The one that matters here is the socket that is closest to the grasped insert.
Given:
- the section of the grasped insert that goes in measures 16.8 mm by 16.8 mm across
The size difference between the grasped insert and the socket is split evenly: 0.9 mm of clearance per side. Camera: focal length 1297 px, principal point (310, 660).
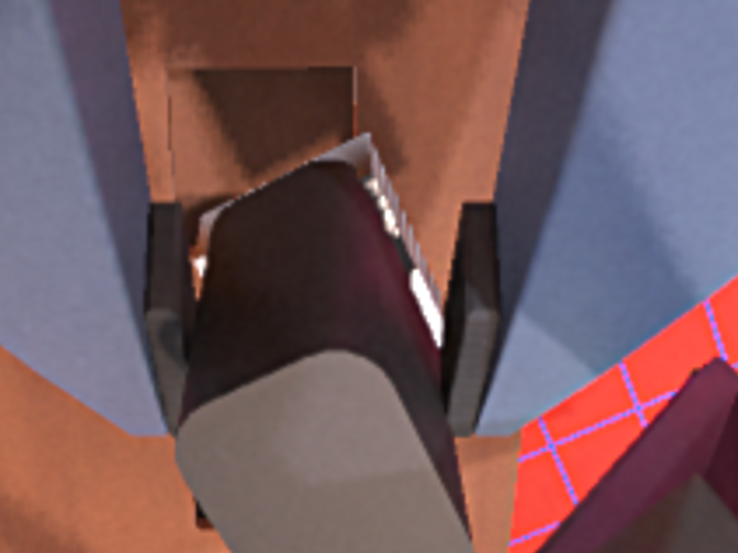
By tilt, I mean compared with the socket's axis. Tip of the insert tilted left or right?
Right
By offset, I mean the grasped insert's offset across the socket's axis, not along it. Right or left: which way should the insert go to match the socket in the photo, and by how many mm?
Left, 5.3 mm
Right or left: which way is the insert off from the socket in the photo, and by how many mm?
Right, 5.3 mm
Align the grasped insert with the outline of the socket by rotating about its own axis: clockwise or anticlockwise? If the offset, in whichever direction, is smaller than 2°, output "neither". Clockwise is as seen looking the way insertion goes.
Clockwise
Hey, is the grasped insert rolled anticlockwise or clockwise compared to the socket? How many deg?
26° anticlockwise
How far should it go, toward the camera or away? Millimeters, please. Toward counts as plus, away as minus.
+3.6 mm
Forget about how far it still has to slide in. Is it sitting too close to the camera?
No
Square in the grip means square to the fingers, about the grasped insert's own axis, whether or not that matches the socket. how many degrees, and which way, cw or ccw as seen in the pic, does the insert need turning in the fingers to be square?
26° cw
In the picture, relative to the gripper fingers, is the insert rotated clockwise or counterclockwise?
It's rotated counterclockwise.
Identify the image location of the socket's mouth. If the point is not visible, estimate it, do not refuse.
(263, 165)
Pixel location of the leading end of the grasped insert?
(323, 252)
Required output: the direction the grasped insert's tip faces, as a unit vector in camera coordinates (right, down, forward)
[0.00, -0.62, 0.78]
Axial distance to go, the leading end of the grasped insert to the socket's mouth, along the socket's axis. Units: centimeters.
1.51 cm
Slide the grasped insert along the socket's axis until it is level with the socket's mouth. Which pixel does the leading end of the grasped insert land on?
(317, 197)
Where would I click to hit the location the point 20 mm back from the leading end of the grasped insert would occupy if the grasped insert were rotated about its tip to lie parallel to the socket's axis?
(334, 344)
